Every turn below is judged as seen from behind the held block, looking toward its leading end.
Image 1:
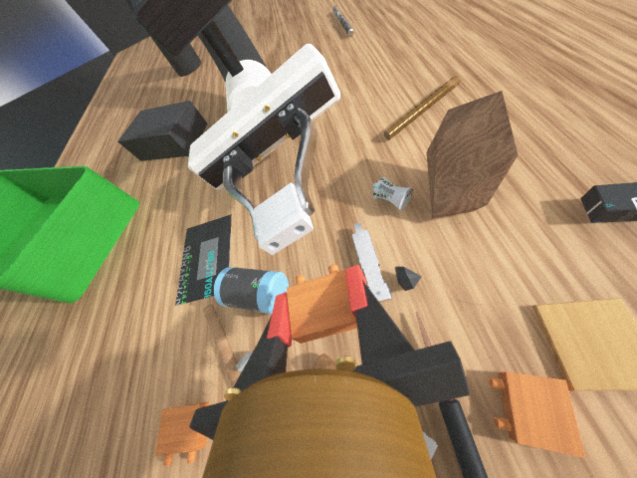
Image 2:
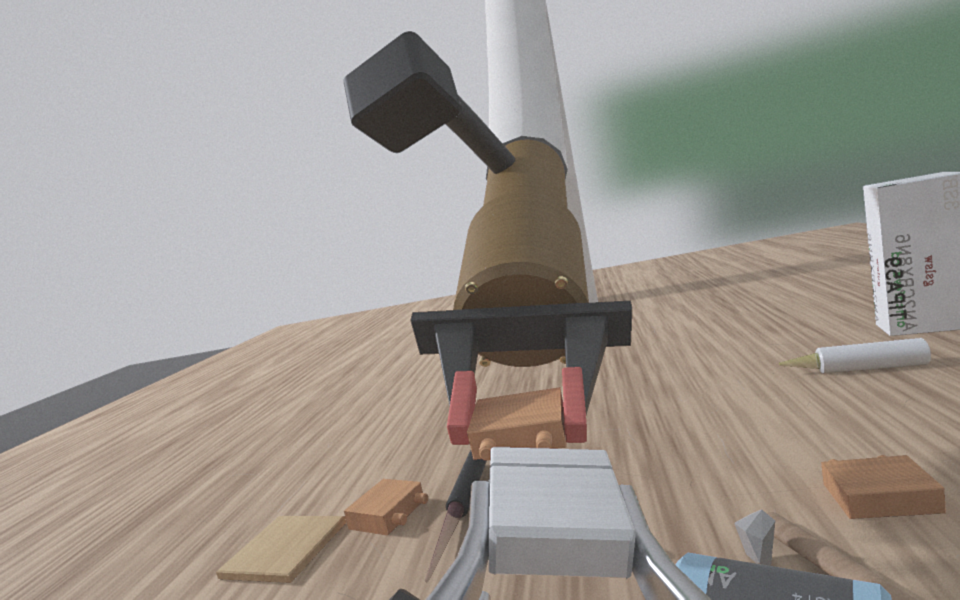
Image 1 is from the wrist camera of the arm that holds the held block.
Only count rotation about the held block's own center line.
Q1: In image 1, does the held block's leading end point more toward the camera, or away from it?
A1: Away
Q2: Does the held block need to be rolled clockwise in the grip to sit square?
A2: No
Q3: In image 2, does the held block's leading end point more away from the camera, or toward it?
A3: Toward
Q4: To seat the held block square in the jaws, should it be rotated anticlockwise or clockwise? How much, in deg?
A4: 7 degrees anticlockwise
